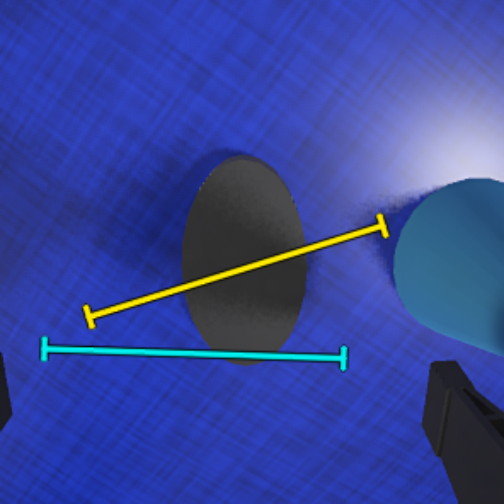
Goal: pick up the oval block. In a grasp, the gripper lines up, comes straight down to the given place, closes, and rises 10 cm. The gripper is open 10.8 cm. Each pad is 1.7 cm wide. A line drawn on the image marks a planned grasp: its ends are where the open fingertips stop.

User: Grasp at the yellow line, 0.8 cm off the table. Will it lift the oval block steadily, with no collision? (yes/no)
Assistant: yes
